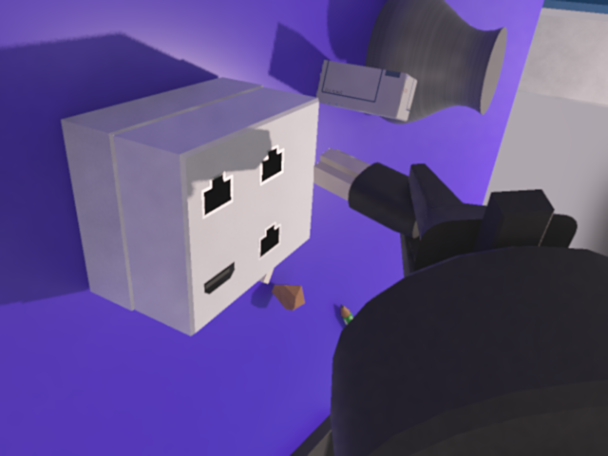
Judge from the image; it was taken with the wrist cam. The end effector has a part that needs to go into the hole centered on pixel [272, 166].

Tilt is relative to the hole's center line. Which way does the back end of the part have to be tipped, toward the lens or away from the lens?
Away from the lens
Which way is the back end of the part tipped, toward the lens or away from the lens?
Toward the lens
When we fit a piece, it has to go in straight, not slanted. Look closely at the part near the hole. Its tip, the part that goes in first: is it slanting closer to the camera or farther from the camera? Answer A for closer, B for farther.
B
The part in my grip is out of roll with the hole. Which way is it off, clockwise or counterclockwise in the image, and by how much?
Counterclockwise, by 15°.
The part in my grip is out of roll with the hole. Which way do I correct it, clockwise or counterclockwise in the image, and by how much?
Clockwise, by 15°.
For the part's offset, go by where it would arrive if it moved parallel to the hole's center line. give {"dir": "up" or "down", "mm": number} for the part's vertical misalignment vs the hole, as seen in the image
{"dir": "up", "mm": 4.6}
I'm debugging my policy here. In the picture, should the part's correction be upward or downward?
Downward
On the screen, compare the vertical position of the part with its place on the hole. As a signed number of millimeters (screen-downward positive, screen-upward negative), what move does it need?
+4.6 mm
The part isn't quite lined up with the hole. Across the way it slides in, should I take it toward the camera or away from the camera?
toward
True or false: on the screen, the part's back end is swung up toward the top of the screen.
False
